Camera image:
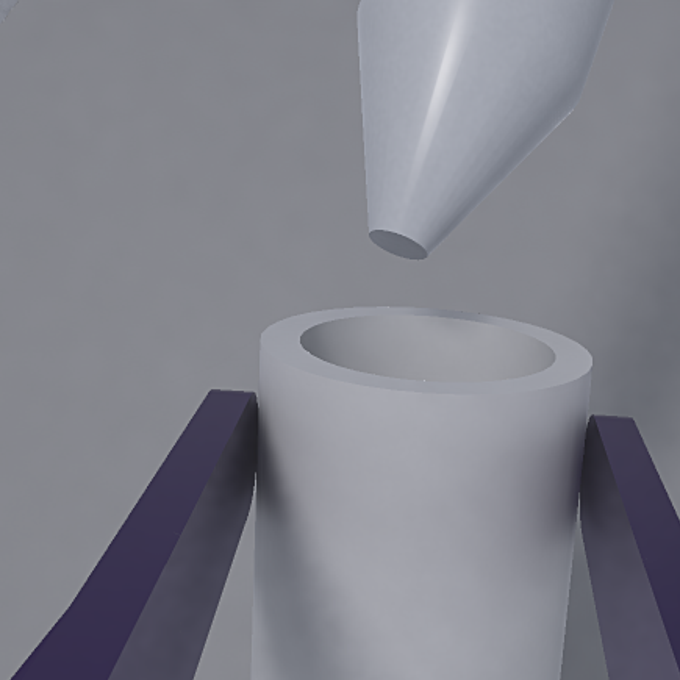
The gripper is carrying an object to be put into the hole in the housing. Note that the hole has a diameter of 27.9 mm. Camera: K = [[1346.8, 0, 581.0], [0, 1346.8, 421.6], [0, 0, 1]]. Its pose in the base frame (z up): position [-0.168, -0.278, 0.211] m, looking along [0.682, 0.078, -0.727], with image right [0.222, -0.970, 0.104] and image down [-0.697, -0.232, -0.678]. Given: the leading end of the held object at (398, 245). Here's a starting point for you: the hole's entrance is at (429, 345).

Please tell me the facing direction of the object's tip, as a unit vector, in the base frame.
[-0.89, 0.06, -0.46]
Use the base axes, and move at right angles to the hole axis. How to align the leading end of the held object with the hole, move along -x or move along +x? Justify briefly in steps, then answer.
Move right ≈ 4.0 mm, along [0.26, -0.96, -0.03]
Move farther from the camera ≈ 1.9 mm, along [0.84, 0.25, -0.49]
x: 4.0 × 0.26 + 1.9 × 0.84 = 2.6 mm
Answer: +x
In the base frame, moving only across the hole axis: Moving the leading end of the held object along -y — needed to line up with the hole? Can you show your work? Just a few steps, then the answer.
Move right ≈ 4.0 mm, along [0.26, -0.96, -0.03]
Move farther from the camera ≈ 1.9 mm, along [0.84, 0.25, -0.49]
y: 4.0 × -0.96 + 1.9 × 0.25 = -3.4 mm
Answer: yes
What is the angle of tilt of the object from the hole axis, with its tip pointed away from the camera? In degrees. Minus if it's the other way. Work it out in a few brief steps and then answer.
If it were straight, the object would be seen about 79° from end-on
It's seen about 110° from end-on
Its tail end leans 110 - 79 = 31° farther from the camera, so its tip points closer to the camera
Answer: -31
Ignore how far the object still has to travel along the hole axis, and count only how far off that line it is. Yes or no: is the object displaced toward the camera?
Yes
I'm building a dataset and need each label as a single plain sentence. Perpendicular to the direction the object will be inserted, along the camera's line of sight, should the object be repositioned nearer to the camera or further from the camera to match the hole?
It should be repositioned further from the camera.
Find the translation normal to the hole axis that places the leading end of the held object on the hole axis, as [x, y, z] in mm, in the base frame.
[2.6, -3.4, -1.0]
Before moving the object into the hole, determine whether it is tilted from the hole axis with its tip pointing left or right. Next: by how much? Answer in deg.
16° left
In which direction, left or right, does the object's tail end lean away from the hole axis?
right
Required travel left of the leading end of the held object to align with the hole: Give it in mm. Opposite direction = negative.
-4.0
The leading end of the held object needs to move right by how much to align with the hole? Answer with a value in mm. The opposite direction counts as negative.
4.0
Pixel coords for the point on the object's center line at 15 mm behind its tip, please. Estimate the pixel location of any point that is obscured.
(444, 123)
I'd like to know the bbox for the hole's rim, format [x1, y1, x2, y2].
[299, 315, 555, 382]
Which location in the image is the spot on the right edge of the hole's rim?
(555, 354)
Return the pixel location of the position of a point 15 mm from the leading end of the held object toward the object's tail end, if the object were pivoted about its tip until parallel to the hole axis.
(406, 99)
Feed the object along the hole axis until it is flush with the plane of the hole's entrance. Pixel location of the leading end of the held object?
(392, 347)
